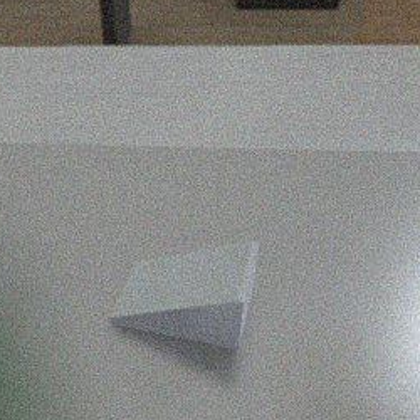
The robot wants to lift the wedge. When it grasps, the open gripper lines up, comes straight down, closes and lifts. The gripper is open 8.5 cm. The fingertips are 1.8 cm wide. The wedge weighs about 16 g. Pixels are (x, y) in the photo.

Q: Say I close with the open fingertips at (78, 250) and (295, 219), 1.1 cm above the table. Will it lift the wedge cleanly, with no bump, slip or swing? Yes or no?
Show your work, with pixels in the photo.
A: Way in: clear.
Between the pads: nothing. They close 0.1 cm to the side of it.
Answer: No
